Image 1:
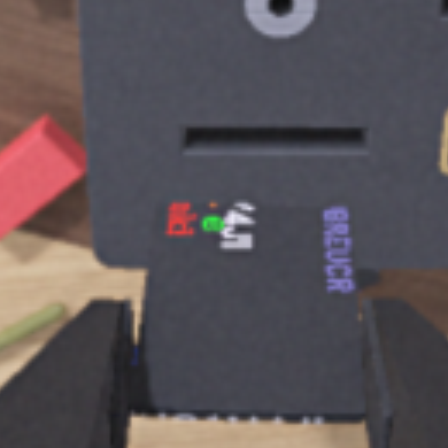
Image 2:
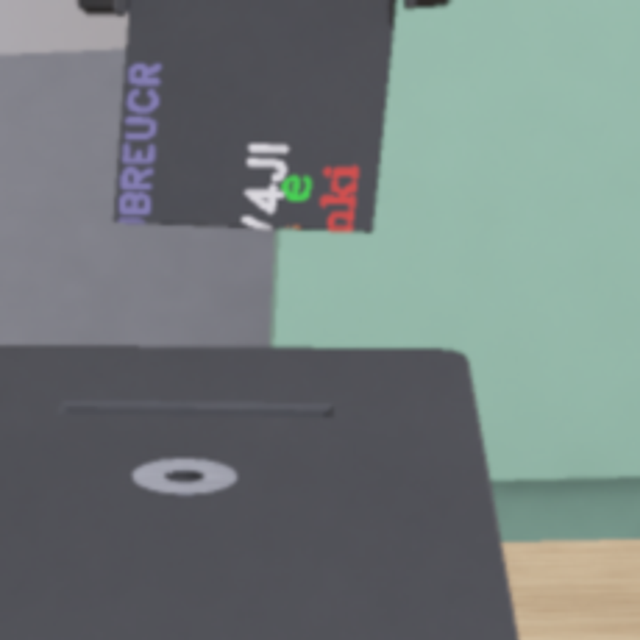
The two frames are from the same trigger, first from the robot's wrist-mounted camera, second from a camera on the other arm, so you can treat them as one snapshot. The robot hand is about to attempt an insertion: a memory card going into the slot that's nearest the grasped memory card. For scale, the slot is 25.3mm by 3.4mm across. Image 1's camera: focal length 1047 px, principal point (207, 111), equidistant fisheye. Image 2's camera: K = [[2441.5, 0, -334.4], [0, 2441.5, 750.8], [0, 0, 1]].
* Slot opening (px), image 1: (276, 140)
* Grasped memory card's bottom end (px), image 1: (253, 210)
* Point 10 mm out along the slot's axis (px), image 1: (280, 176)
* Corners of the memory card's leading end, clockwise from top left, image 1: (155, 201), (350, 206), (349, 219), (156, 213)
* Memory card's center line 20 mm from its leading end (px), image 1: (249, 330)
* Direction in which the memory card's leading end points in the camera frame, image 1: [0.05, -0.58, 0.81]
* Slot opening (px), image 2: (194, 408)
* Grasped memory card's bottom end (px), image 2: (241, 227)
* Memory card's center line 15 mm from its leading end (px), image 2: (256, 62)
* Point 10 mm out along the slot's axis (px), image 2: (198, 308)
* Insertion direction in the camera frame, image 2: [0.06, 0.90, 0.43]
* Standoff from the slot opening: 17.8 mm
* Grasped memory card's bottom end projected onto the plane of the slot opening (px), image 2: (234, 408)
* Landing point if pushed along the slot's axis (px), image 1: (249, 142)
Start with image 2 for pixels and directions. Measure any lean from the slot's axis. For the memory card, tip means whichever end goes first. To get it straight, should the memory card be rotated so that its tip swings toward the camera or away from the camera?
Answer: Away from the camera
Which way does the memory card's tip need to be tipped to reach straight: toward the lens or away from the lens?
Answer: Away from the lens, by 9°.
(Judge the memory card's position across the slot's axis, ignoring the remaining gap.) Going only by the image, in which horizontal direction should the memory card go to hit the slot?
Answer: Leftward
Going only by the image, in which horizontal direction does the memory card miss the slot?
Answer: Rightward
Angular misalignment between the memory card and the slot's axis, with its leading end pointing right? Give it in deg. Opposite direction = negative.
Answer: -3
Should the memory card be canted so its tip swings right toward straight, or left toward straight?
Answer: Right
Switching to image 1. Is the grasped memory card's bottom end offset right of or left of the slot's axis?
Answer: Left
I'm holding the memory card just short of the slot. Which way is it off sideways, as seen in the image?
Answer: Left.
